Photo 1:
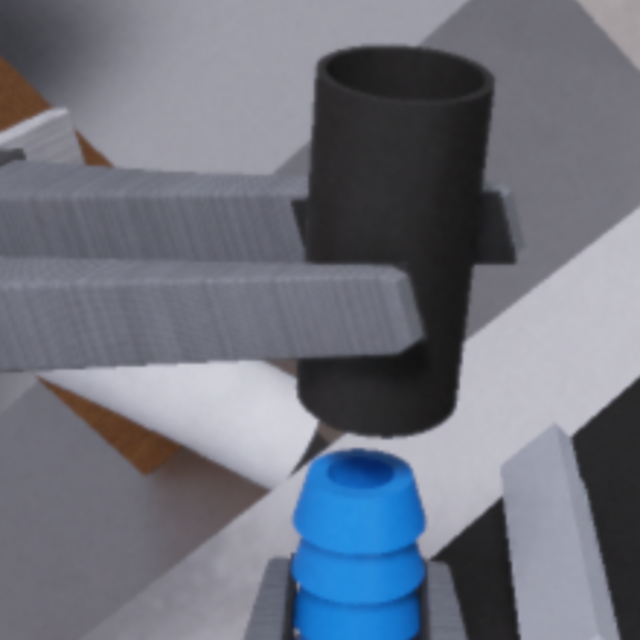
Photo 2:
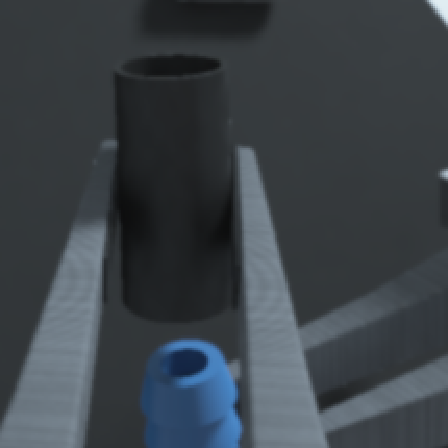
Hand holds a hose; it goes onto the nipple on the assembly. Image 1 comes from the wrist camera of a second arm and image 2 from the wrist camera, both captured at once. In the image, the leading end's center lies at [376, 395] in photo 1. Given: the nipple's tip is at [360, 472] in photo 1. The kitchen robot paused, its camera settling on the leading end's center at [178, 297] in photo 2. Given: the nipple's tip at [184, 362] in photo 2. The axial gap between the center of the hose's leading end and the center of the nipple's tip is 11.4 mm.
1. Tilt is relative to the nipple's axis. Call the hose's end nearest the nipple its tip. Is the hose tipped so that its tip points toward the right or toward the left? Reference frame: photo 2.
Its tip points toward the left.
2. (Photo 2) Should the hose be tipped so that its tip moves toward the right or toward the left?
Its tip should move toward the right.
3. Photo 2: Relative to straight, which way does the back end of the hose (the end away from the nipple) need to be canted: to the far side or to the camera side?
Camera side
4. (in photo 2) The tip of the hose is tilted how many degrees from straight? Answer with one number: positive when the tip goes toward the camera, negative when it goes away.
+5.6°
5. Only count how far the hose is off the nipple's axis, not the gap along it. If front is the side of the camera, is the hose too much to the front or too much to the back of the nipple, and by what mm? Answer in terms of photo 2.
Too much to the back, 2 mm.
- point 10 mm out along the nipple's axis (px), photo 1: [362, 401]
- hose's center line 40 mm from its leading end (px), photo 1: [404, 89]
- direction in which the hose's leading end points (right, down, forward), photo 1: [-0.07, 0.89, 0.44]
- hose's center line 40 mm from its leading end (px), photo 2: [171, 76]
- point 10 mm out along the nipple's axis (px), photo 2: [178, 311]
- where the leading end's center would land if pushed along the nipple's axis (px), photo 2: [185, 355]
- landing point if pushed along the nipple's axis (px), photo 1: [374, 477]
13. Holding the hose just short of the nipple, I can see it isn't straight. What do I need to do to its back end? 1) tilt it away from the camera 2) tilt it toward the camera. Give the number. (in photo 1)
1
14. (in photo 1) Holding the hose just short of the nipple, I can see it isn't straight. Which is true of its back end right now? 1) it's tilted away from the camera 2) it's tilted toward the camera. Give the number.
2
